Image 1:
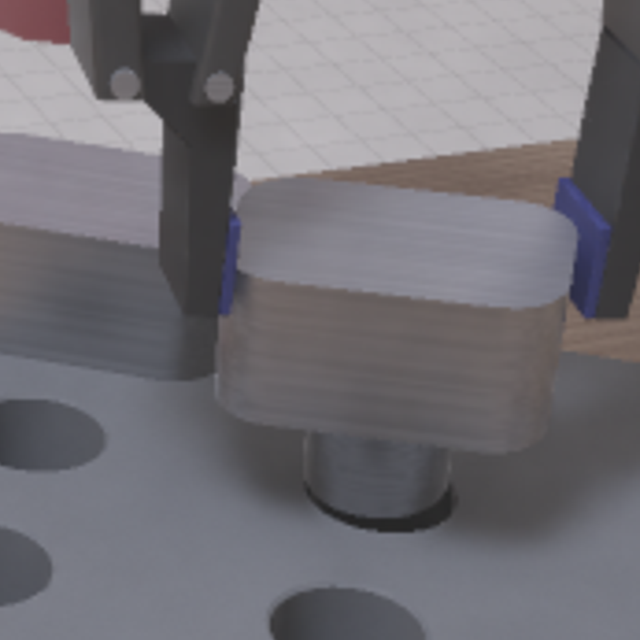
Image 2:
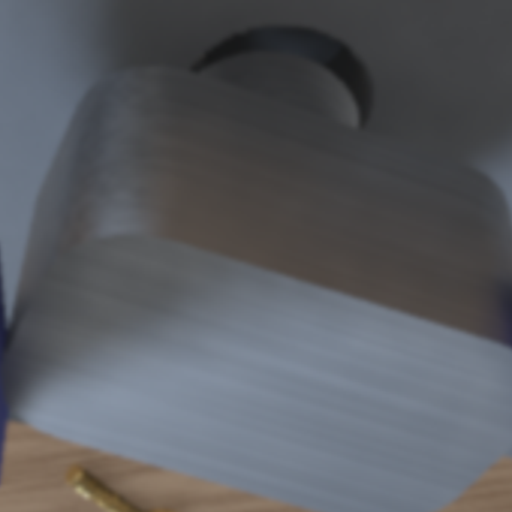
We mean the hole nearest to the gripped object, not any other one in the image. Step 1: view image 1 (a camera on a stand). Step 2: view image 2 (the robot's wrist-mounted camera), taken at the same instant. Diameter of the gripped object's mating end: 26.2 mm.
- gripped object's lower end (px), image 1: [375, 480]
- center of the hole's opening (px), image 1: [381, 490]
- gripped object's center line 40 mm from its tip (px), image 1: [397, 279]
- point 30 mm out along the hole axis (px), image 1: [405, 343]
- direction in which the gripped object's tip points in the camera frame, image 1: [-0.01, 0.76, 0.65]
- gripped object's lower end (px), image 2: [265, 118]
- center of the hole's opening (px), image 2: [276, 101]
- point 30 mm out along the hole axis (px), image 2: [290, 256]
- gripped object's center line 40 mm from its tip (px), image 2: [265, 342]
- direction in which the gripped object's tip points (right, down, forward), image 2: [0.10, -0.63, 0.77]
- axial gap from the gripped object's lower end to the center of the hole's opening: 2.8 mm
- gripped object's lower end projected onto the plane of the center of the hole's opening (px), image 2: [264, 106]
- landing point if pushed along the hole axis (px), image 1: [373, 493]
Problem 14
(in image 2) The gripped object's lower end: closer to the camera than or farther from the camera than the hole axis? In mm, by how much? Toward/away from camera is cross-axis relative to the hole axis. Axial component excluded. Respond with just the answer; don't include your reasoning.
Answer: farther, 0.7 mm
